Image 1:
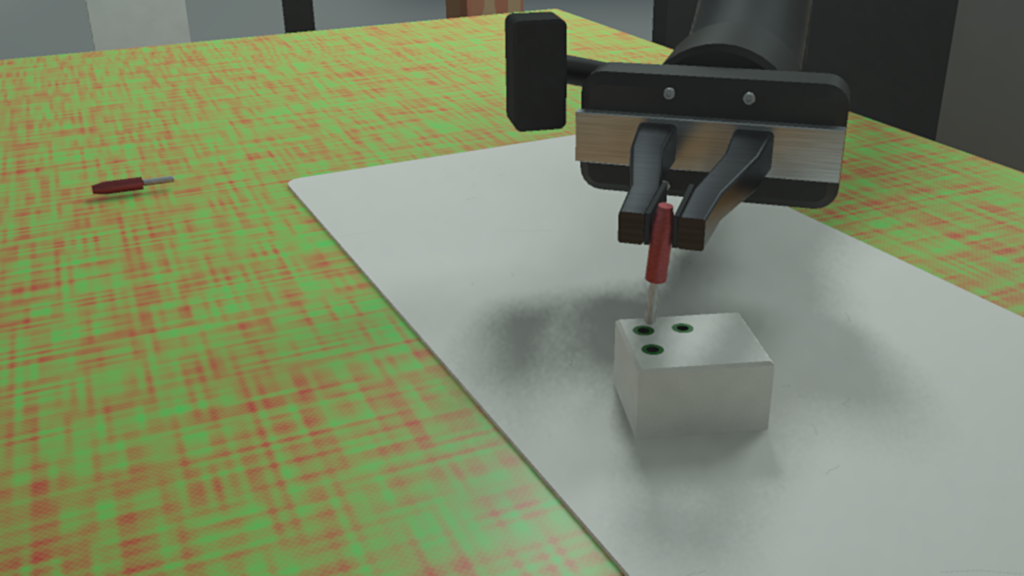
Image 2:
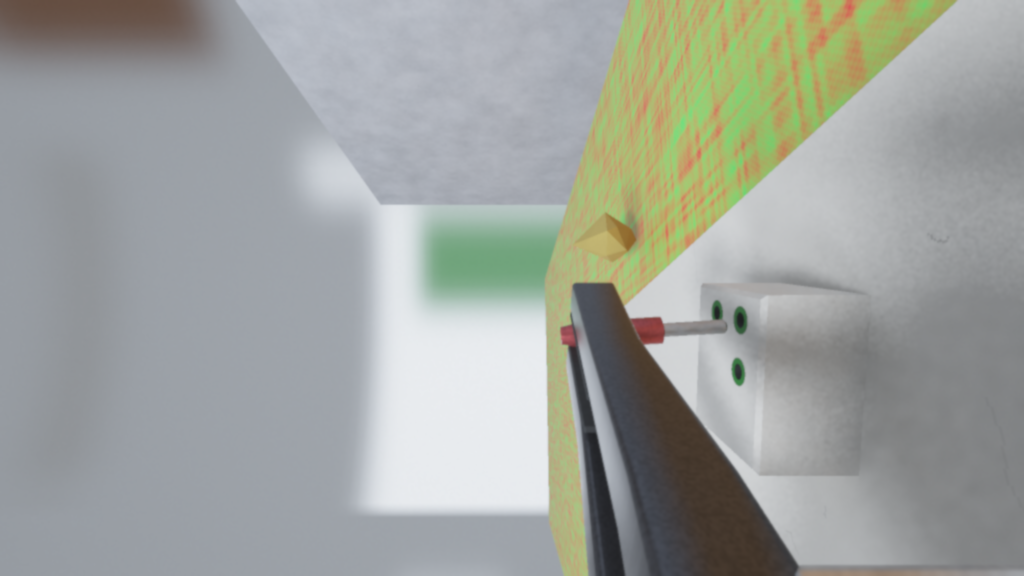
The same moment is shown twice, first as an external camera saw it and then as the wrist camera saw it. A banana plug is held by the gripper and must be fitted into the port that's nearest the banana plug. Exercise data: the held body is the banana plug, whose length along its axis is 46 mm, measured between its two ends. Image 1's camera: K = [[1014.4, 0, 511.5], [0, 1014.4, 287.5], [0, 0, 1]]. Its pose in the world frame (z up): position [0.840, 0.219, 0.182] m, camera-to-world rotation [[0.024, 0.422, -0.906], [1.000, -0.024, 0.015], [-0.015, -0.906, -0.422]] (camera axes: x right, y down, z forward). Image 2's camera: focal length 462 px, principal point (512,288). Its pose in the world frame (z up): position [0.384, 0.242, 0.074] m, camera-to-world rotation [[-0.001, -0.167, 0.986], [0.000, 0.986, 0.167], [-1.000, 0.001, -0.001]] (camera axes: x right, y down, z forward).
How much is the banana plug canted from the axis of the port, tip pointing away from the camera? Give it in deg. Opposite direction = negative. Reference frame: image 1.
2
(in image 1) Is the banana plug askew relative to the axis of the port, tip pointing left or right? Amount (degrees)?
5° left
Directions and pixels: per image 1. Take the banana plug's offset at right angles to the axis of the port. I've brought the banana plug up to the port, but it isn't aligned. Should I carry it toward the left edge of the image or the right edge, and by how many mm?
The left edge, 2 mm
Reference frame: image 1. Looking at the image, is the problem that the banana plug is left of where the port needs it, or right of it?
It's right of it.
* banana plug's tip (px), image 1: (649,322)
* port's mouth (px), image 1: (643,330)
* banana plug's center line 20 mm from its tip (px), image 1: (656,273)
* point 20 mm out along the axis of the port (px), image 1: (645,281)
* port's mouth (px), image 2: (740,320)
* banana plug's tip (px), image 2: (725,326)
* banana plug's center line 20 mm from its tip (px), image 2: (653,330)
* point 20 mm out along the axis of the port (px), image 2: (669,320)
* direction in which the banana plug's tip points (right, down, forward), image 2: [1.00, -0.06, -0.06]
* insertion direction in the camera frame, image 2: [1.00, 0.00, 0.00]
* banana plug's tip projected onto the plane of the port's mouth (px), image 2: (738,326)
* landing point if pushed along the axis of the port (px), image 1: (649,331)
